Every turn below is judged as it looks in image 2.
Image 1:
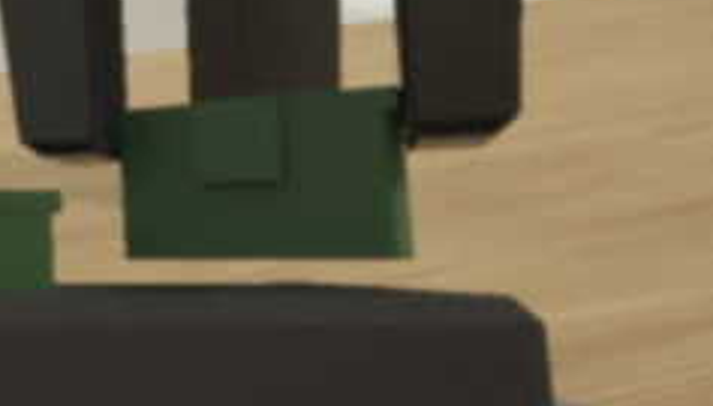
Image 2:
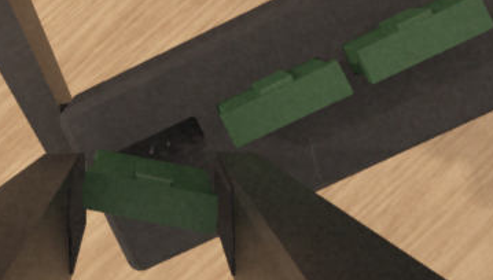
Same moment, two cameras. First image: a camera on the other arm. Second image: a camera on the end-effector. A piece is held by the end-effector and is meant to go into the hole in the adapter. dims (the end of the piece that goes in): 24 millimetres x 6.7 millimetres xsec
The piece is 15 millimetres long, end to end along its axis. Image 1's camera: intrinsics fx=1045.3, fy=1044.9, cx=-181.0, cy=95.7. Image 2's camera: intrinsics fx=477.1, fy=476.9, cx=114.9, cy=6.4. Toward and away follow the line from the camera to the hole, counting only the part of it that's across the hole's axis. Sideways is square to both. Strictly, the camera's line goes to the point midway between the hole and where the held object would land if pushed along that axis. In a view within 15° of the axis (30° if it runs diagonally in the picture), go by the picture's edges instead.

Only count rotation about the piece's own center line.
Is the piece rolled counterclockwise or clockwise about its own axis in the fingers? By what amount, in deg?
clockwise, 11°
